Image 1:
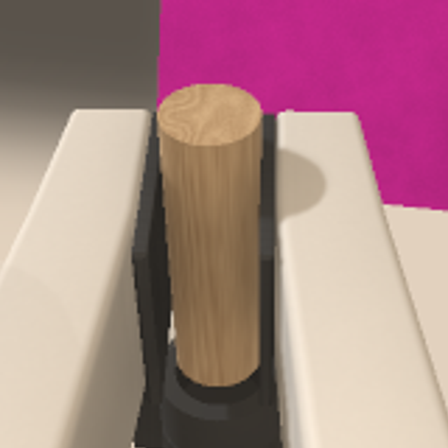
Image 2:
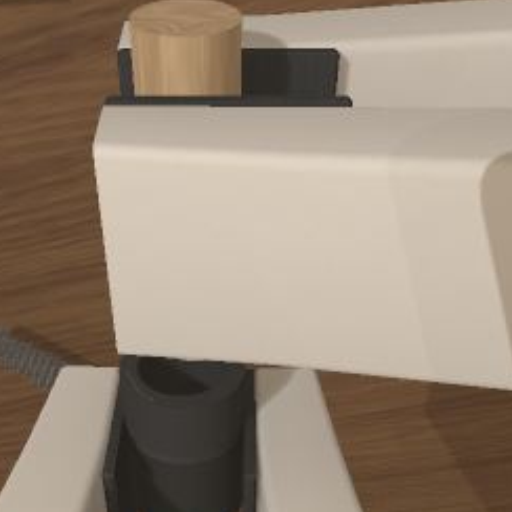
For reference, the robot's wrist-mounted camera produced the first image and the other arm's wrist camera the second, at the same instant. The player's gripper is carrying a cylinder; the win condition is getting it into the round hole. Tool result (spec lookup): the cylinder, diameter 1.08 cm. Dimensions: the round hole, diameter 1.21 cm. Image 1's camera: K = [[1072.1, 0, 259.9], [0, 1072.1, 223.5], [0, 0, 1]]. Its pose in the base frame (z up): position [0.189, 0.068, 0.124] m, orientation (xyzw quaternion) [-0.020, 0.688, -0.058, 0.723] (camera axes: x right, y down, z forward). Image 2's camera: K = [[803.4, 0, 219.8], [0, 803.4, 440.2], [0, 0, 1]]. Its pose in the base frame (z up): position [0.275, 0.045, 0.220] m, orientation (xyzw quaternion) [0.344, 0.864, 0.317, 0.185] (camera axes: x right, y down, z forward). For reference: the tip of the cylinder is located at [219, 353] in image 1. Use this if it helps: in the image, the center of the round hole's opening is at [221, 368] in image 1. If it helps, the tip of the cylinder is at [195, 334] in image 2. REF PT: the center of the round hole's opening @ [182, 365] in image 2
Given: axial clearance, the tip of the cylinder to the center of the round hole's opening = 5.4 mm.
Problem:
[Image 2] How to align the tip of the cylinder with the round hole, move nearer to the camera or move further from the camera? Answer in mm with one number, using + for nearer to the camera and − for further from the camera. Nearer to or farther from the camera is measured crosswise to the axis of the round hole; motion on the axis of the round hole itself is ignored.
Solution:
-0.2

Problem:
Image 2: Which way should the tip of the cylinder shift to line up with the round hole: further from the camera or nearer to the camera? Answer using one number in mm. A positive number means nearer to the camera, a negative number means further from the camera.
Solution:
-0.2
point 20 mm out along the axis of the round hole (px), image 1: [216, 261]
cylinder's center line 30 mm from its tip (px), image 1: [211, 172]
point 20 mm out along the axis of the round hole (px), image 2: [175, 233]
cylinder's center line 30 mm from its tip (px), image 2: [188, 100]
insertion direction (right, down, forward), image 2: [0.00, 0.70, 0.71]
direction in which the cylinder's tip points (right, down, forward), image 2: [0.00, 0.70, 0.71]
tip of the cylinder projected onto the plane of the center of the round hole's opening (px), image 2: [196, 365]
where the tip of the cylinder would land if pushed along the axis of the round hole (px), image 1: [220, 380]
